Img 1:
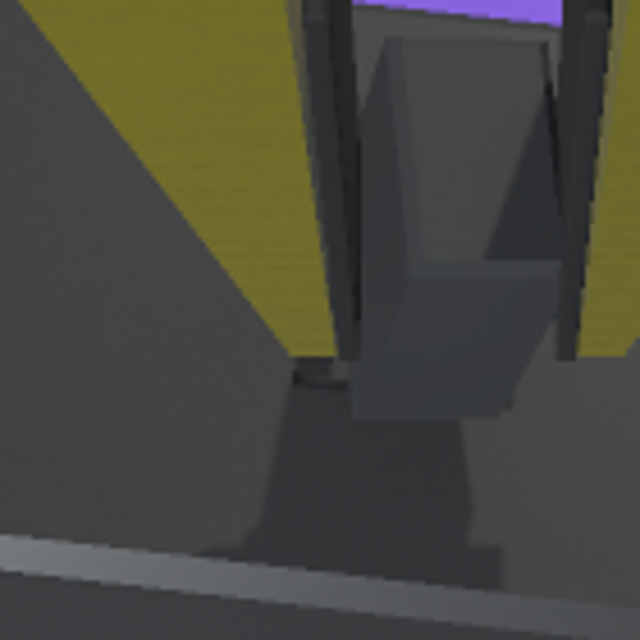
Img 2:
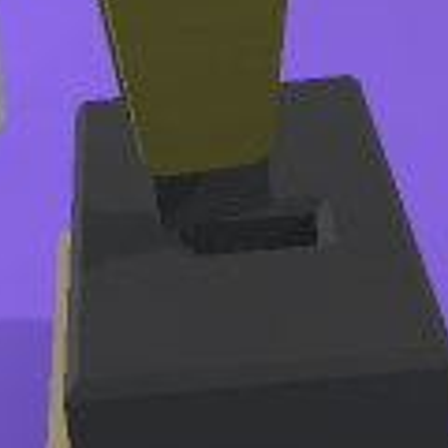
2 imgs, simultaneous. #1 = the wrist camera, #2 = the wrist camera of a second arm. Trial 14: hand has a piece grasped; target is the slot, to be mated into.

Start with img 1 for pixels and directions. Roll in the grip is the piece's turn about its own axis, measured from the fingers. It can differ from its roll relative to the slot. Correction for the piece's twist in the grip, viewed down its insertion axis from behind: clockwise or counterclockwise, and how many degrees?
Clockwise 5.9°

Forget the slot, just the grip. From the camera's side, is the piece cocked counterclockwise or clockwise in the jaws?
counterclockwise

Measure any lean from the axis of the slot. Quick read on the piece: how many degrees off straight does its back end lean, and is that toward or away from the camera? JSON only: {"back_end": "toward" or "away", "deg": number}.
{"back_end": "toward", "deg": 2.2}

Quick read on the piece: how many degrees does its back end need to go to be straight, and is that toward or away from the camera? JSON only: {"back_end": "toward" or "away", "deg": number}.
{"back_end": "away", "deg": 2.2}

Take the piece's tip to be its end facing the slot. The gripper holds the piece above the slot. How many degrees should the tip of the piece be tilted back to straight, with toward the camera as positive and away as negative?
+2.2°

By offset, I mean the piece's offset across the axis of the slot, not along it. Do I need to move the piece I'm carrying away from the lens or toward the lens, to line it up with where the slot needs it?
I need to move it away from the lens.

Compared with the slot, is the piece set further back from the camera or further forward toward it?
Further forward

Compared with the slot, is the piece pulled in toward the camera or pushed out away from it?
Pulled in

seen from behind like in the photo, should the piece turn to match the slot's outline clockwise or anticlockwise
clockwise

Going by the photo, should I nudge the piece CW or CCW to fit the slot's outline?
Nudge it 13.1° CW.

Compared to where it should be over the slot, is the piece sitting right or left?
left

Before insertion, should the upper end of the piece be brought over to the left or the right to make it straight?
left

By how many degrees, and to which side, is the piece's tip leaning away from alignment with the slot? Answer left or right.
11.7 degrees, left

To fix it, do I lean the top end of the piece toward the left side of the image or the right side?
Left side
